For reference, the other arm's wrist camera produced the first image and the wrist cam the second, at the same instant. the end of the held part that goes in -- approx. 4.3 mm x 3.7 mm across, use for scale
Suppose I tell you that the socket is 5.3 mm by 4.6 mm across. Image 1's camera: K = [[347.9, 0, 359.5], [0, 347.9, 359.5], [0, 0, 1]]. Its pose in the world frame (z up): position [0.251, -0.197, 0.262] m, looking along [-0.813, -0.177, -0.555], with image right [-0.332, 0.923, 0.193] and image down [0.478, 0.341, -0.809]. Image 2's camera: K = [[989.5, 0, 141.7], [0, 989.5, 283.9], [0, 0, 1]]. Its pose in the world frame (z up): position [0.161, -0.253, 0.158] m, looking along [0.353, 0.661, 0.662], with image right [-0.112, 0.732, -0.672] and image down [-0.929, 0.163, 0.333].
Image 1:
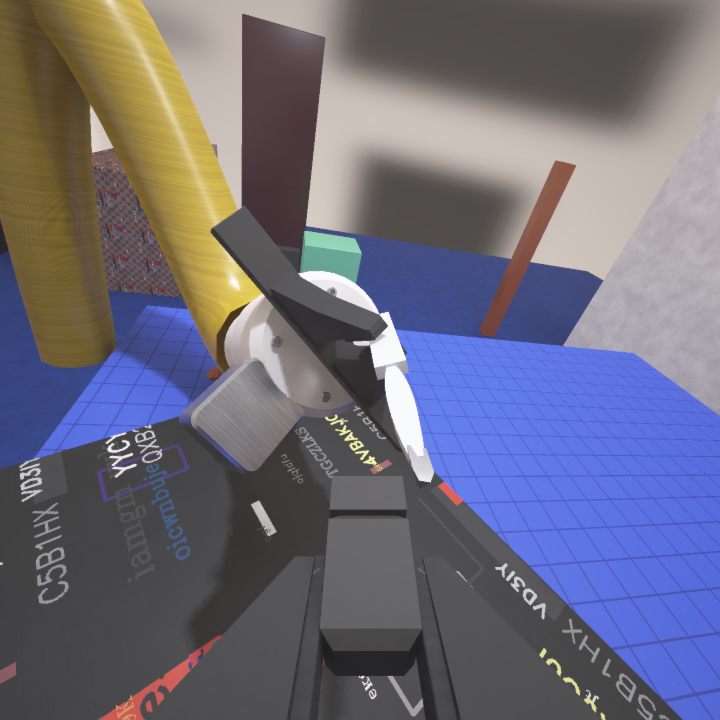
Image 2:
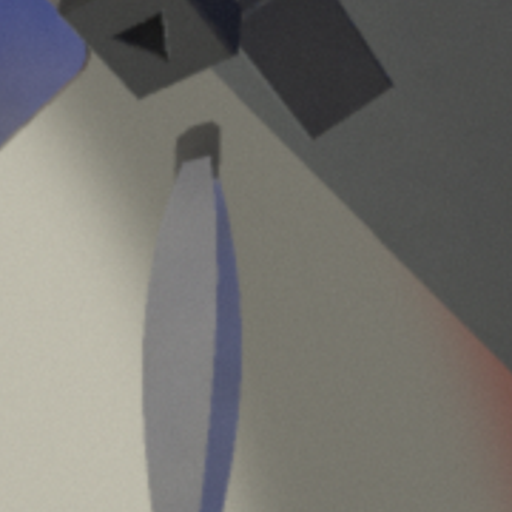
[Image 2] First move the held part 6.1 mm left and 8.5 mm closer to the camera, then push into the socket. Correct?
No. Tilt the held part's rear end 6° farther from the camera, pivoting on its tip. Twist it 14° counterclockwise, as seen from its rear end. Then make that move, and push it straight in.
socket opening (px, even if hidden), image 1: [367, 494]
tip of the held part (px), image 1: [423, 483]
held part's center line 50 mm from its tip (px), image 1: [388, 359]
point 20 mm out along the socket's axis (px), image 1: [365, 419]
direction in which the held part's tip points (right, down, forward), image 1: [0.05, 0.46, -0.89]
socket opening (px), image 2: [147, 37]
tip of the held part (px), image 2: [203, 128]
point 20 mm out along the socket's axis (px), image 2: [119, 212]
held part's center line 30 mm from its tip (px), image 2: [191, 393]
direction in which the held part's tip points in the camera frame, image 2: [0.07, -0.75, 0.65]
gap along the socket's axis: 1.8 mm
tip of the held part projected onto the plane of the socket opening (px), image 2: [204, 115]
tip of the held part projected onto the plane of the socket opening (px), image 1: [425, 492]

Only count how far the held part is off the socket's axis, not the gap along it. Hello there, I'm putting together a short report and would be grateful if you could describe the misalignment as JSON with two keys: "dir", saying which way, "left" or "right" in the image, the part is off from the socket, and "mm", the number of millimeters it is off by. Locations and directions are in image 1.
{"dir": "right", "mm": 10.4}
